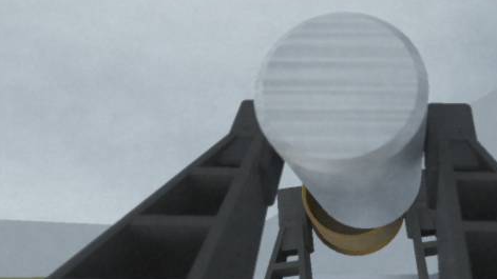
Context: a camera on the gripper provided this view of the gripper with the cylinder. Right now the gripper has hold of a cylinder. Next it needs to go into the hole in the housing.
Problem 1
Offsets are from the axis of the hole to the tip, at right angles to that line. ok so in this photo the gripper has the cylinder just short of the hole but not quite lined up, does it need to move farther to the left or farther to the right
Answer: farther to the left

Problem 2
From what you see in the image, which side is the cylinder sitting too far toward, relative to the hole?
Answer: The right

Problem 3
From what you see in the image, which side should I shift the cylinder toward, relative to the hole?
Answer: The left

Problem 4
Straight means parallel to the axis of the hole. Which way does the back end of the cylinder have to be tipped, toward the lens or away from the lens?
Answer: Away from the lens

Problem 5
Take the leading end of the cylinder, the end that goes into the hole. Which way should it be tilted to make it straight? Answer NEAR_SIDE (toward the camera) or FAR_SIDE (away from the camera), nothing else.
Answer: NEAR_SIDE

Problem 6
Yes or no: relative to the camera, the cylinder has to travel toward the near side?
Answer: No

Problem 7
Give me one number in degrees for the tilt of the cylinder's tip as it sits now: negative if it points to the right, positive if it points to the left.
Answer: -2°

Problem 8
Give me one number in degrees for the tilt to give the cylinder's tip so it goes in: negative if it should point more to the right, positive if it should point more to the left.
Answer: +2°
